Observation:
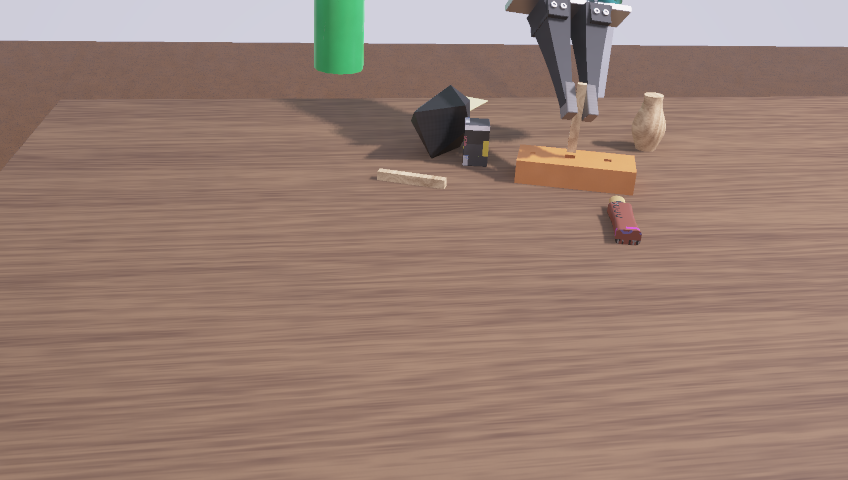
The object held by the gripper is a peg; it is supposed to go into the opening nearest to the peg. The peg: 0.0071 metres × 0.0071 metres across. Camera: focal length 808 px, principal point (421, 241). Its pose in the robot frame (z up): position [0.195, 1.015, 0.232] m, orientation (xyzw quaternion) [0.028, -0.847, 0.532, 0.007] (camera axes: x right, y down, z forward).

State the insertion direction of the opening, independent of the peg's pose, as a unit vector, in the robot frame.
[0.00, 0.00, -1.00]
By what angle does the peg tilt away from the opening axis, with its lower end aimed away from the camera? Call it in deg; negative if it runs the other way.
-2.5
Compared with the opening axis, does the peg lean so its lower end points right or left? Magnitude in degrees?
left, 2.0°
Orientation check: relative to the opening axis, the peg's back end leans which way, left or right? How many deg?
right, 2.0°
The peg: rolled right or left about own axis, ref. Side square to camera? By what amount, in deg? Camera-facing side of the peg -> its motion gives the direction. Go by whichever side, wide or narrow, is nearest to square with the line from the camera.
Can't tell exactly from this view: probably between 17.0° left and 35.0° right. I'd look again from closer, or from another side.
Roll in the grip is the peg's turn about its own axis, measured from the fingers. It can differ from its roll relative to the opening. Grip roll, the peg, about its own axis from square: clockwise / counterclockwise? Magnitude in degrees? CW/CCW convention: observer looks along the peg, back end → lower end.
Unclear from this view: probably between 69.0° clockwise and 17.0° clockwise. A closer look or another angle would help.
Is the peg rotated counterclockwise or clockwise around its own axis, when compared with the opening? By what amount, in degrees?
Hard to tell from this view: somewhere between 24.0° clockwise and 27.0° counterclockwise. I'd look again from closer, or from another side.
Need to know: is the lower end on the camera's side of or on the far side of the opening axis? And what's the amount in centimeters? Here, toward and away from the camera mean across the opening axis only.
Hard to tell from this view: somewhere between 0.50 cm to the camera's side and 0.60 cm to the far side. A closer look or another angle would help.
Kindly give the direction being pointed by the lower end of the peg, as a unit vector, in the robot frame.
[0.04, 0.04, -1.00]
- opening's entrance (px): (570, 156)
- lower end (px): (571, 151)
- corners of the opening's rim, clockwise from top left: (565, 154), (575, 155), (575, 158), (564, 157)
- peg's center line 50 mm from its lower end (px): (581, 88)
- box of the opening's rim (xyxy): [564, 154, 575, 158]
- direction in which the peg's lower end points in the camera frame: [-0.08, 0.91, 0.40]
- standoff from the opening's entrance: 0.52 cm
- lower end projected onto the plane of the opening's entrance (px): (570, 157)
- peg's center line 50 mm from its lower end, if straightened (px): (579, 88)
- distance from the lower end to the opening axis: 0.19 cm
